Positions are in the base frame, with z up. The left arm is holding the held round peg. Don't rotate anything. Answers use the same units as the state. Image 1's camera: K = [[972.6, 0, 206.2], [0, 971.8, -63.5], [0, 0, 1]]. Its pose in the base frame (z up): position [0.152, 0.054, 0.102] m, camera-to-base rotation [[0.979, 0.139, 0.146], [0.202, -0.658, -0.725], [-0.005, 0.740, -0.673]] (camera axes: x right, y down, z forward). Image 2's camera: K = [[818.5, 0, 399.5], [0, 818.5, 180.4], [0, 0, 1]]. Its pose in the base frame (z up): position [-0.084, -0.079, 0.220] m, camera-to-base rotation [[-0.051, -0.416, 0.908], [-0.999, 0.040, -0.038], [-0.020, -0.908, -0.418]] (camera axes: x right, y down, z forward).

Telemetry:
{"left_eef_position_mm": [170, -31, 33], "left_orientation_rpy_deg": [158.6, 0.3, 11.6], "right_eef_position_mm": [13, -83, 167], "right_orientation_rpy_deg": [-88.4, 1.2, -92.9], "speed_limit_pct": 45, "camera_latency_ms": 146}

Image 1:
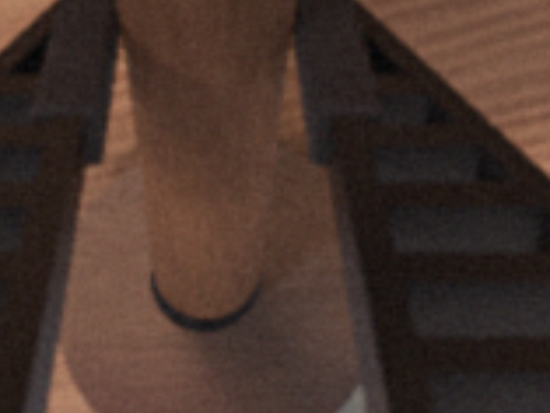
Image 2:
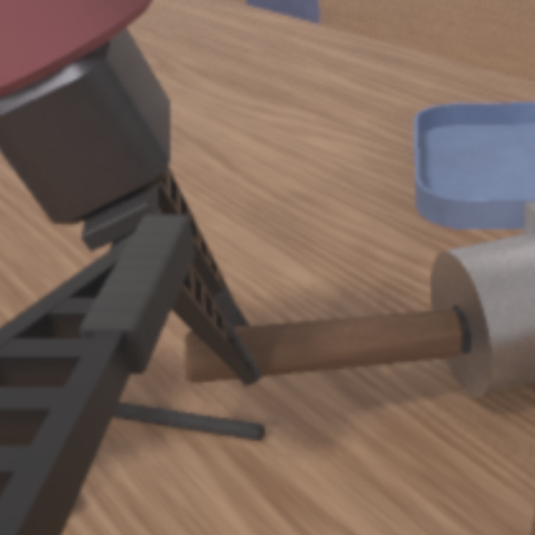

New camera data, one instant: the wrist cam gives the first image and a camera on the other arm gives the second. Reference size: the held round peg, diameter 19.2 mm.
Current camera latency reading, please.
146 ms
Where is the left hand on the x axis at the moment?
170
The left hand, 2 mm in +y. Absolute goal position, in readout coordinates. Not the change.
[170, -29, 33]
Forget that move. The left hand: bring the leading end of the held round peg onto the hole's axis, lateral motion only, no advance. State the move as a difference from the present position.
[0, 0, 1]
